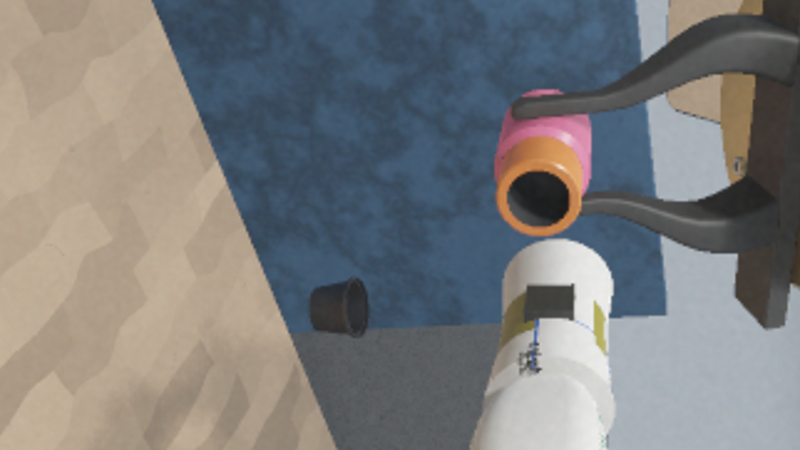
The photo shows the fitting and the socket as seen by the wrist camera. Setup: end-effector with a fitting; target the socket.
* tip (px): (559, 258)
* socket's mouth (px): (538, 199)
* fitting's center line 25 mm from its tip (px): (554, 335)
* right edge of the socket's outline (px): (570, 202)
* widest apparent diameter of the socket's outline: 64 px
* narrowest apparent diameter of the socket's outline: 57 px
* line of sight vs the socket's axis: 26°
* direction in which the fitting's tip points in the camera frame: [-0.03, -0.51, 0.86]
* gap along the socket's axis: 8 mm
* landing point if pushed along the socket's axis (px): (561, 236)
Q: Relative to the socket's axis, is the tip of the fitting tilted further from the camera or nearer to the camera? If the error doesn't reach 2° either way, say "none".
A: none
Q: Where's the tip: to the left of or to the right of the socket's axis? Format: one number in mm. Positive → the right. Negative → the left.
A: 5
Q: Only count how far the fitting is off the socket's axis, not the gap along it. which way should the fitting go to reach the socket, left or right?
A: left
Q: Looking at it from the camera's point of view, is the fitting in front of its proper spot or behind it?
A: behind
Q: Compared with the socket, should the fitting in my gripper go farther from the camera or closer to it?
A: It should go closer to the camera.
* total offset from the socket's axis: 9 mm
